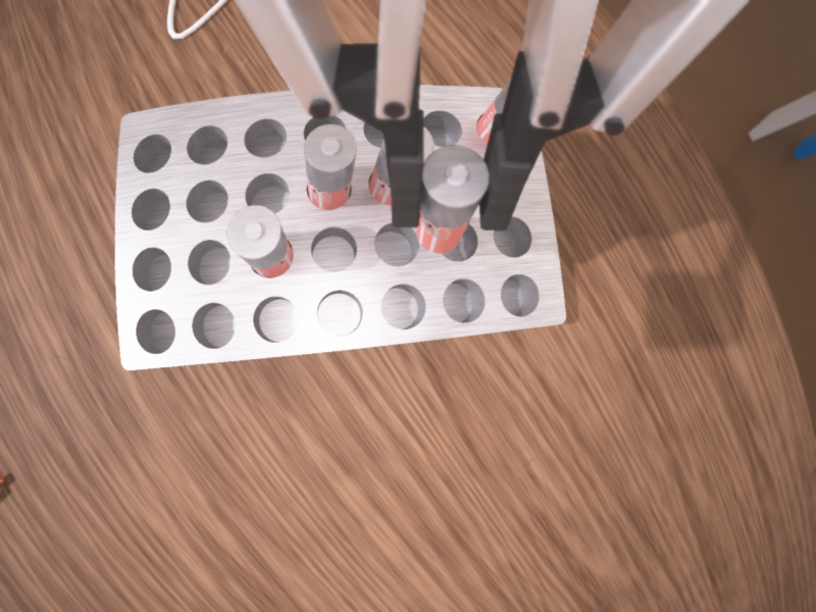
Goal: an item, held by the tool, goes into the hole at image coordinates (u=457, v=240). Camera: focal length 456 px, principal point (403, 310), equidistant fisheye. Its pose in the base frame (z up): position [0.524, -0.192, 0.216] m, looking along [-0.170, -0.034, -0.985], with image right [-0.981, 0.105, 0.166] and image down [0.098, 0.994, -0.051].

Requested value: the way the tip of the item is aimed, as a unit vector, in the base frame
[-0.17, 0.03, -0.99]

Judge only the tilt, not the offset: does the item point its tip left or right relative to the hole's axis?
right

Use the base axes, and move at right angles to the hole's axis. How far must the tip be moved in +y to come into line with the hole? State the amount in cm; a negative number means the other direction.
0.1

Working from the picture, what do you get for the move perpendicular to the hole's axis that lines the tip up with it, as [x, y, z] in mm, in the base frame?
[-12.7, 0.9, 0.0]

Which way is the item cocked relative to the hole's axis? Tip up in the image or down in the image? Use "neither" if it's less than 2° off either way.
neither

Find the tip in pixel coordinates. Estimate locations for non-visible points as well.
(438, 231)

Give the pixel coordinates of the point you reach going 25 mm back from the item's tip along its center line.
(443, 214)

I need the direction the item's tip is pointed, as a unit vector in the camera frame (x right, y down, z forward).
[0.01, 0.07, 1.00]

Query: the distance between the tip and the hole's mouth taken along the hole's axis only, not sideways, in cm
1.7 cm

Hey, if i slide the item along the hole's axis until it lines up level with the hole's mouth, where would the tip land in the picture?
(429, 239)

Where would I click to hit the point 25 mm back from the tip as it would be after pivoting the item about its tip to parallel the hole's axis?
(455, 216)

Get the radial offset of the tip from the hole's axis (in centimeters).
1.3 cm
